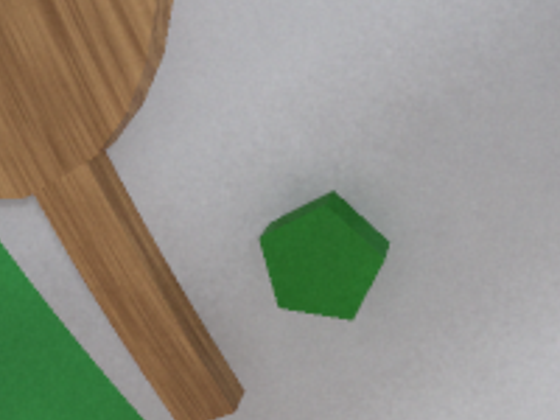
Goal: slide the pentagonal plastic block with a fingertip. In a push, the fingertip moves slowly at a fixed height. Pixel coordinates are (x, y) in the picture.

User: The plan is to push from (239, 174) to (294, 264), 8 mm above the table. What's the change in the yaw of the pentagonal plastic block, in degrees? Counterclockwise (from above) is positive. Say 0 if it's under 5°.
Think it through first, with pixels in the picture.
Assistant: In the picture, it goes mostly down.
The center of mass is at (323, 258).
The push's line passes left of the center of mass.
Pushing down, left of the center of mass, turns it counterclockwise.
Answer: 21
